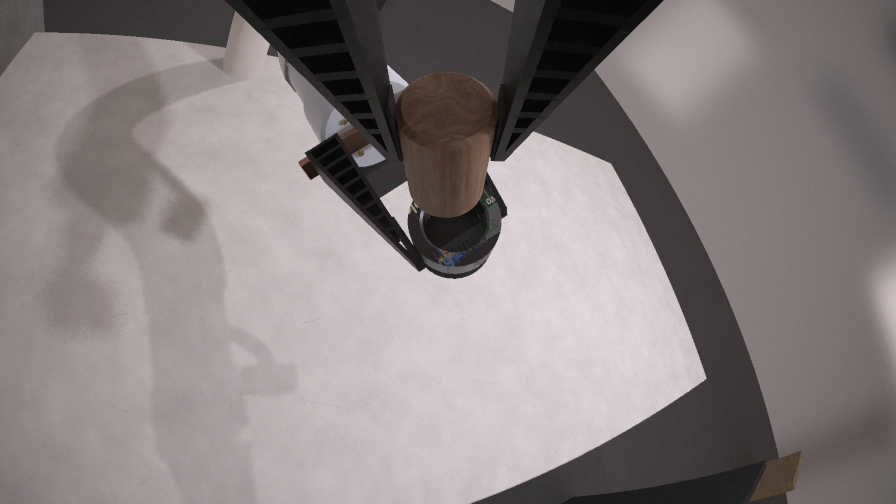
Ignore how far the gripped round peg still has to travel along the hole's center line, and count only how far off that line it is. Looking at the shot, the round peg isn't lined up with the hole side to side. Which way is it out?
Left
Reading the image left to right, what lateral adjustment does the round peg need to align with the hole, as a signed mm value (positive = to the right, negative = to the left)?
+5 mm
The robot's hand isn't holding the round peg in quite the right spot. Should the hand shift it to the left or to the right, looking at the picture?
It should shift it to the right.
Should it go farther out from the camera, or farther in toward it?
Farther in toward the camera, 4 mm.
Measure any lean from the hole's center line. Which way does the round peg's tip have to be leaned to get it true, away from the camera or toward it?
Away
